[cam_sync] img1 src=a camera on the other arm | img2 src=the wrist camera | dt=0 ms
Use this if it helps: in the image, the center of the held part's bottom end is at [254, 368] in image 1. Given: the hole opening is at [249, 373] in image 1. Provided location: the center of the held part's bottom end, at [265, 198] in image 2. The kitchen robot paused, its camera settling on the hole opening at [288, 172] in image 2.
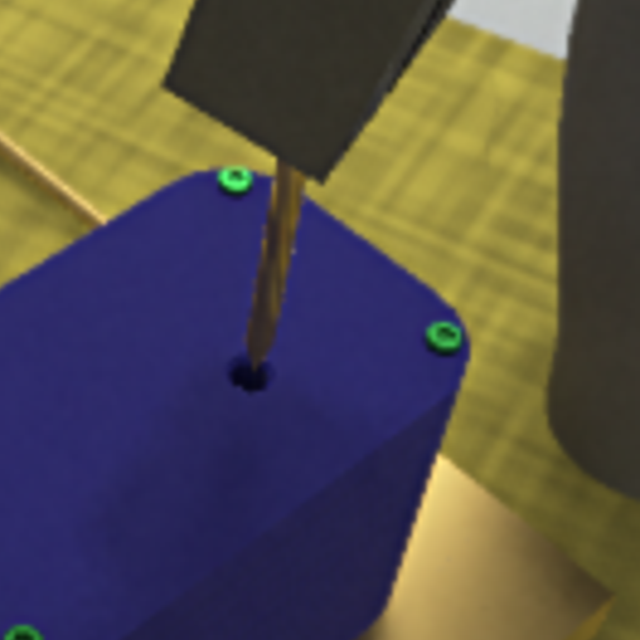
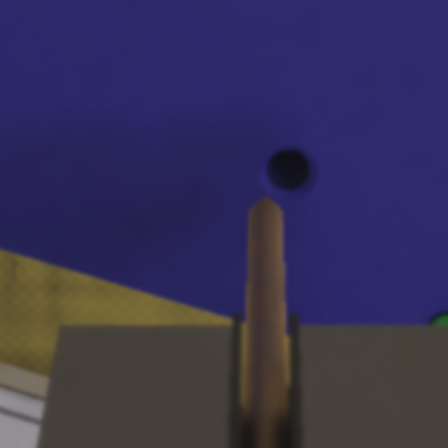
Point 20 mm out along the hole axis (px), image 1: [272, 248]
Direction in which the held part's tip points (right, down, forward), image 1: [0.01, 0.64, 0.77]
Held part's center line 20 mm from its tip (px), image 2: [265, 284]
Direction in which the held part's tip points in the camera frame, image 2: [0.00, -0.19, 0.98]
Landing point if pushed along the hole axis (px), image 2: [265, 184]
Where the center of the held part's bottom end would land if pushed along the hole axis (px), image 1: [250, 390]

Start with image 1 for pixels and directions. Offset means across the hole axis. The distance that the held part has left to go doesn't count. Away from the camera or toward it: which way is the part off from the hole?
toward

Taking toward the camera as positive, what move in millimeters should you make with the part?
-2.5 mm
